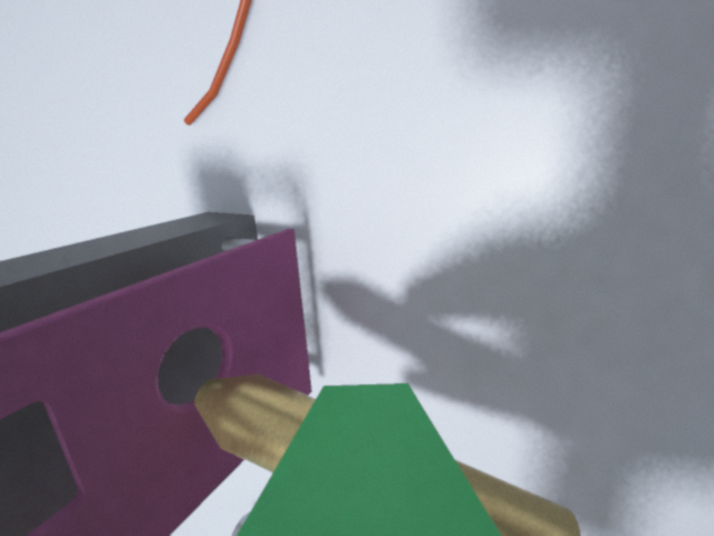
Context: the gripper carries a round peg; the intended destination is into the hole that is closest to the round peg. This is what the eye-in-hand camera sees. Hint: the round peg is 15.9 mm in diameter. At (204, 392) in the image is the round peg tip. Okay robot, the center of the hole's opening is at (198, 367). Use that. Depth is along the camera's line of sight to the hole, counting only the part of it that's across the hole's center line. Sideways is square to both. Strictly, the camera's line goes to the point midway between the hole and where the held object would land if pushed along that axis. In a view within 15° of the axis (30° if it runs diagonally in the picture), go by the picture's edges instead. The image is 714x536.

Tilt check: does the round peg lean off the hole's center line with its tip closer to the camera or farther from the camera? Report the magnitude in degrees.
Closer, 20°
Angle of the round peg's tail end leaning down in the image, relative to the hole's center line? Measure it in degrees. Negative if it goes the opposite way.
+3
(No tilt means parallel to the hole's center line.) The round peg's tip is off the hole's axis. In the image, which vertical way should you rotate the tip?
Down
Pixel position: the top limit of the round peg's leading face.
(211, 379)
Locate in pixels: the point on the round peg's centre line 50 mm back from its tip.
(424, 493)
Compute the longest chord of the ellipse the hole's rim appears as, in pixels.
86 px
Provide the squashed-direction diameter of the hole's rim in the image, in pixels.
59 px
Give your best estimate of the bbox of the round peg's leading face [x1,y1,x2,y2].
[194, 379, 213, 406]
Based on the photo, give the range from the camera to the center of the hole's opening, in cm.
9.2 cm
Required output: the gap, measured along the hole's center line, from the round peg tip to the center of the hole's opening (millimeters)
2.8 mm
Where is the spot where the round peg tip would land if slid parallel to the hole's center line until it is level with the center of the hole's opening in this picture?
(195, 389)
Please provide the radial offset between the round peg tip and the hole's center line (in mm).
4.9 mm
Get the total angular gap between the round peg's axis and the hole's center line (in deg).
20°
